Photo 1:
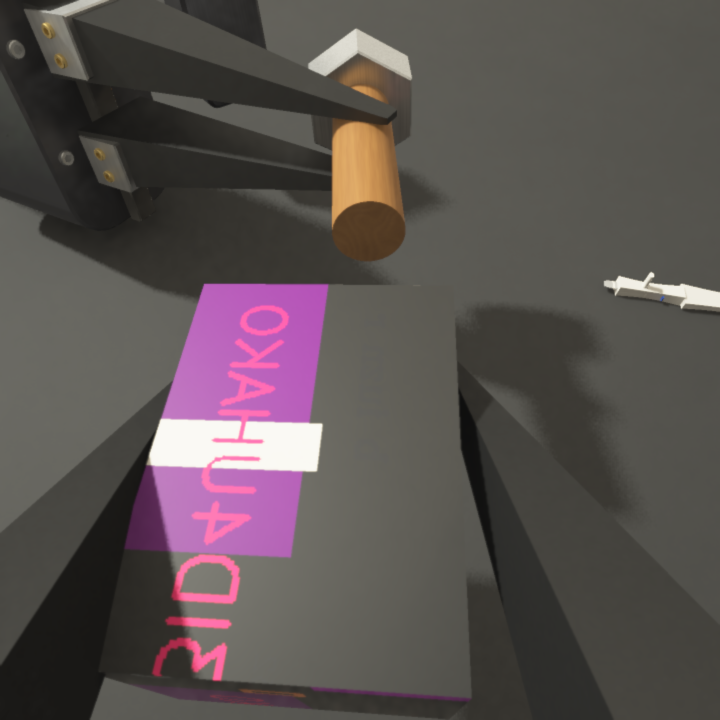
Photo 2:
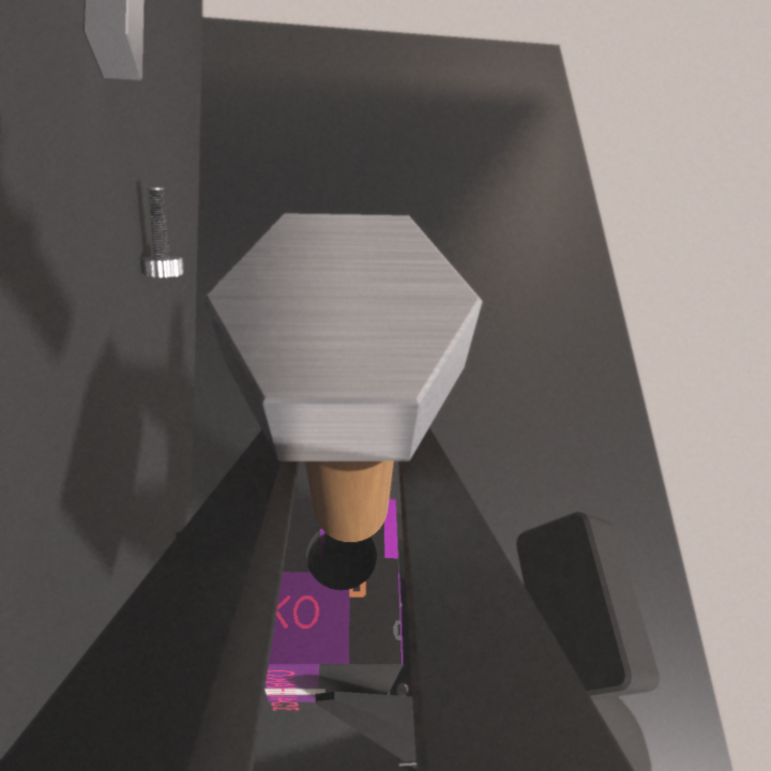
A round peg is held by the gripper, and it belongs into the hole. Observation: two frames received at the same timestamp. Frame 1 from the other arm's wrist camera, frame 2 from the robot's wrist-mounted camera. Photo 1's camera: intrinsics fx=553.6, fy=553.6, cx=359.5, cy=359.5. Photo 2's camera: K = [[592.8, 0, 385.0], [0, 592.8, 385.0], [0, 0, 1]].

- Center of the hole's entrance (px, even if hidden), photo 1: (360, 337)
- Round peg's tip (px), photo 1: (368, 232)
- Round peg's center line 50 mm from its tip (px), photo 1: (361, 123)
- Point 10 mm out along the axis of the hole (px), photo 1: (363, 299)
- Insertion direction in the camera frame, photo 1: [-0.07, 0.81, -0.59]
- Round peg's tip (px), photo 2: (351, 505)
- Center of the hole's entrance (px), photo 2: (341, 555)
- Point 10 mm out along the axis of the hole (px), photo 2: (343, 539)
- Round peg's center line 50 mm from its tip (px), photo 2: (347, 390)
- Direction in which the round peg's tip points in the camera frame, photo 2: [-0.04, 0.52, 0.85]
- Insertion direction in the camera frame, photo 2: [-0.10, 0.60, 0.79]
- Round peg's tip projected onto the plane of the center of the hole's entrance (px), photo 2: (345, 555)
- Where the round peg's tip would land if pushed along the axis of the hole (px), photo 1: (360, 335)
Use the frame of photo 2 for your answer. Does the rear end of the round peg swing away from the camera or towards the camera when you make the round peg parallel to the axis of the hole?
Away
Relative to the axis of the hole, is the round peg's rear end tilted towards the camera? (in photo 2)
Yes
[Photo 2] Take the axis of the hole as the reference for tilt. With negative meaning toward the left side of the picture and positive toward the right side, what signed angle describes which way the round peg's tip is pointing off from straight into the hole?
+3°
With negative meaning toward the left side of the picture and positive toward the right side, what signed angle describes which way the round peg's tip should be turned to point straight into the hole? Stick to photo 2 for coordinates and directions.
-3°
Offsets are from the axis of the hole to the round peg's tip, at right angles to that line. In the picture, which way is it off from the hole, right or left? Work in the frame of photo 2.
right
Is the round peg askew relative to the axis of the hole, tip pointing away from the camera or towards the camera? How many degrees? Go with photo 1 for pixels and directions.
Towards, 4°
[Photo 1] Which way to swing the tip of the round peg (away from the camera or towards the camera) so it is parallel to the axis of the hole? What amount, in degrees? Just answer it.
Away, 4°
